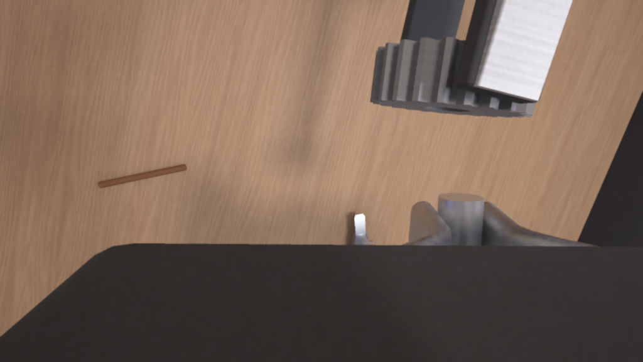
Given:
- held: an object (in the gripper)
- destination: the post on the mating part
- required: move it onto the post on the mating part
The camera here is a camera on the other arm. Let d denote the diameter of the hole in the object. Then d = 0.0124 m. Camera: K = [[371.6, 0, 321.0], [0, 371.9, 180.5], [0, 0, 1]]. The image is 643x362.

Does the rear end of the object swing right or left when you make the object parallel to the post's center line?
left
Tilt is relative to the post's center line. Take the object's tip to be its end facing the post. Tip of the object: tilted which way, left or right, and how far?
6° to the left
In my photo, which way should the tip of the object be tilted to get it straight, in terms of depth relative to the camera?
Away from the camera
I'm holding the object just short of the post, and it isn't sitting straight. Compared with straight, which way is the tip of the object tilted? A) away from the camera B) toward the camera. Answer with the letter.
B
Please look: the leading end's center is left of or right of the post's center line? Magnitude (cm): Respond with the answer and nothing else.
0.50 cm left
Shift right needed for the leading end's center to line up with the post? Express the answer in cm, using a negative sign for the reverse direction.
0.50
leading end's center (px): (446, 109)
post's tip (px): (460, 197)
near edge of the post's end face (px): (461, 201)
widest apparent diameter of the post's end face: 46 px
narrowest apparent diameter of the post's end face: 8 px
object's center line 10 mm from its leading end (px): (452, 71)
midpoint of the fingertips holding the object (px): (443, 100)
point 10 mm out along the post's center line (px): (462, 161)
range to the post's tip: 11.2 cm
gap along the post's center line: 2.43 cm
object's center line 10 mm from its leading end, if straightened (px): (448, 71)
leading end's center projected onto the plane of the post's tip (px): (442, 197)
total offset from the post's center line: 0.52 cm
